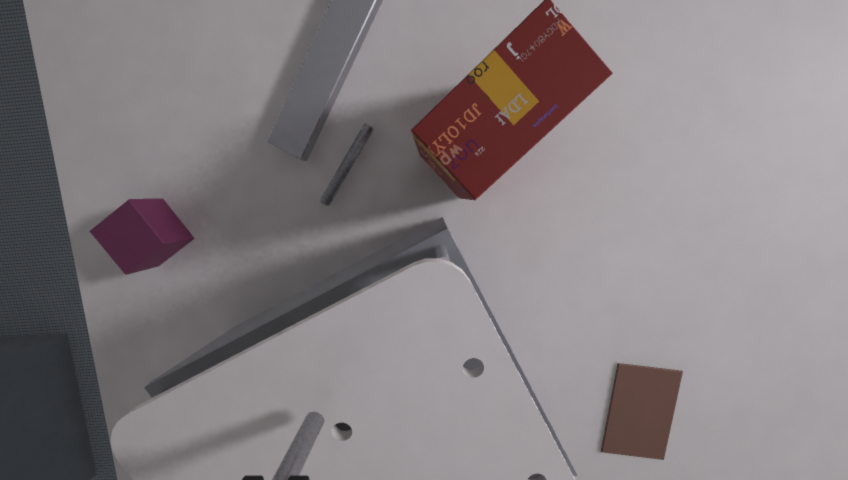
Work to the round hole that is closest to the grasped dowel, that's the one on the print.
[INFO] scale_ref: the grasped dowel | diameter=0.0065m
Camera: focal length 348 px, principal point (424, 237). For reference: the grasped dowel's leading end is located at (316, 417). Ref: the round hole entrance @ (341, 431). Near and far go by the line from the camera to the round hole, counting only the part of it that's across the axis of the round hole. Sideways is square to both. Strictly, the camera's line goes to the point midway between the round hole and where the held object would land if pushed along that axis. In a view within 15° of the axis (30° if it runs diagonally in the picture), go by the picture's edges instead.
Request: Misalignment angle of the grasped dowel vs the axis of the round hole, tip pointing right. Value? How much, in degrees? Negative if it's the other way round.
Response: +4
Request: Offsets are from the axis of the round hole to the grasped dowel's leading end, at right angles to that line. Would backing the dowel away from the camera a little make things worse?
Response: No
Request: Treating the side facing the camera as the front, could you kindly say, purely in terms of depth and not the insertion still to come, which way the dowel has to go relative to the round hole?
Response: Toward the back
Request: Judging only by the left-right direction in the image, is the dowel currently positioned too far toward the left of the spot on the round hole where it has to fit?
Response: Yes
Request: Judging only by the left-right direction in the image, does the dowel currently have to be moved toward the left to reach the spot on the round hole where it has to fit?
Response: No
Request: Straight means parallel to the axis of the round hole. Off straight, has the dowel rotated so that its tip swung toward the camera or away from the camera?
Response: Toward the camera
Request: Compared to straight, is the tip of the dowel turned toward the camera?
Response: Yes
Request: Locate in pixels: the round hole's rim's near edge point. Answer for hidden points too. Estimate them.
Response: (345, 423)
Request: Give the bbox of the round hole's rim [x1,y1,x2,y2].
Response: [331, 422, 352, 440]
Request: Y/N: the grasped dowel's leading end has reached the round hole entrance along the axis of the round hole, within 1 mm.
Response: no
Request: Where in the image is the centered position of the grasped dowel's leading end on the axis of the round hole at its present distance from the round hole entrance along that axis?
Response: (337, 445)
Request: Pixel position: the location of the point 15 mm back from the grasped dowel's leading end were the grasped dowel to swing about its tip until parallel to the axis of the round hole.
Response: (301, 451)
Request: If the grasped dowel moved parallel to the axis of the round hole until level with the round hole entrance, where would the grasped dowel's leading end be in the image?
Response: (321, 404)
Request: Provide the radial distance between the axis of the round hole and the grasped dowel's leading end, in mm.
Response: 13.2
